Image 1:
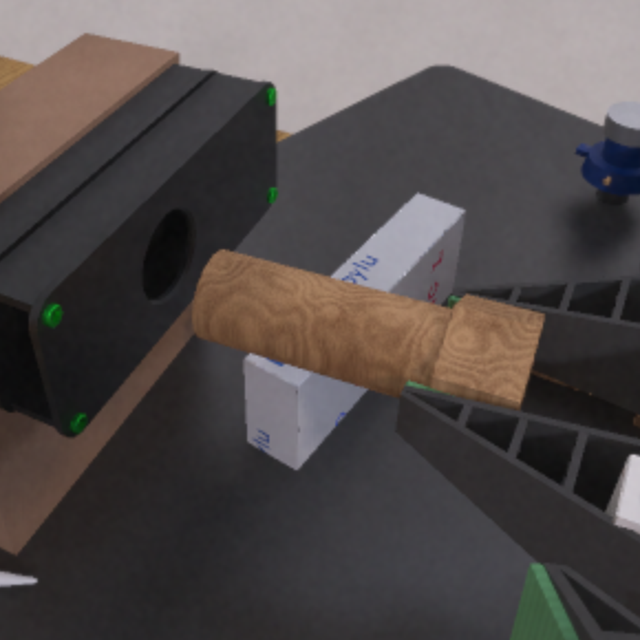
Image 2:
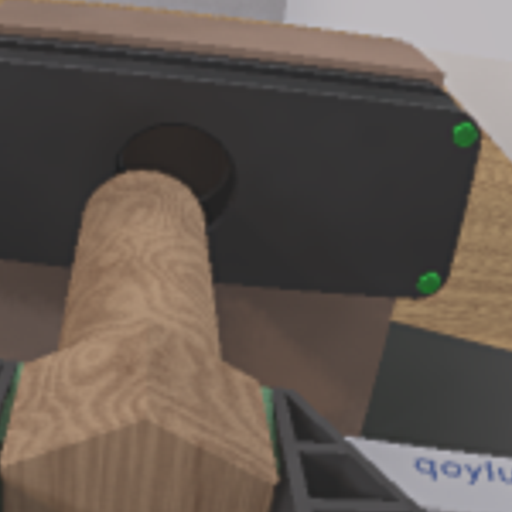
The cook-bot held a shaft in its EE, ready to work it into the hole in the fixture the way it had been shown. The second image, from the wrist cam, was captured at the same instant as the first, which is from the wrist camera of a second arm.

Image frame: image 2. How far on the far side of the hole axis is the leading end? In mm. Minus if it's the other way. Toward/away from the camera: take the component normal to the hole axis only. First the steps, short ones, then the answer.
Image 2: leading end at (143, 228), hole at (173, 183)
Image 1: leading end at (213, 294), hole at (170, 256)
Let g be the gap along the axis, d the offset away from image 2's camera, and s the offset to the right in image 2
s ≈ -5.7 mm
In image 2 it looks 10.1 mm out along the axis: 0.38 g + 0.93 d + 0.04 s = 10.1
In image 1 it looks 15.1 mm out along the axis: 0.89 g + 0.31 d + 0.33 s = 15.1
Solving: g = 17.7 mm, d = 3.9 mm
Final answer: +3.9
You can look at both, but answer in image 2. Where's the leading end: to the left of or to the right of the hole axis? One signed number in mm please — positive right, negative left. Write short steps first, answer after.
Leading end at (143, 228), hole at (173, 183)
Gap along the axis ≈ 17.7 mm
Pushed straight in, it lands at (147, 196)
Its miss has a component of 24.2 px left
Scale that way ≈ 4.23 px/mm
Offset = 24.2 / 4.23 = 5.7 mm
Final answer: -5.7
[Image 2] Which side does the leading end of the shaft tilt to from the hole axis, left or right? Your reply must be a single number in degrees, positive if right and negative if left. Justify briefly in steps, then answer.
Leading end at (143, 228)
50 mm back along its center line: (138, 358)
If it were straight, that would be at (124, 358)
The difference has a component of 14.4 px right
At about 6.15 px/mm, that's 14.4 / 6.15 = 2.3 mm
Its rear end leans asin(2.3 / 50) = 3° that way, so its leading end points left
Final answer: -3
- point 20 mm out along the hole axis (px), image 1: (229, 274)
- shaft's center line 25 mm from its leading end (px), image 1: (293, 316)
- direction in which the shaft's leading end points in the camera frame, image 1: [-0.91, -0.25, 0.34]
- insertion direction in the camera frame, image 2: [0.02, -0.34, 0.94]
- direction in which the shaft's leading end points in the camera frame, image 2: [-0.03, -0.34, 0.94]
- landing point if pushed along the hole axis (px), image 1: (161, 277)
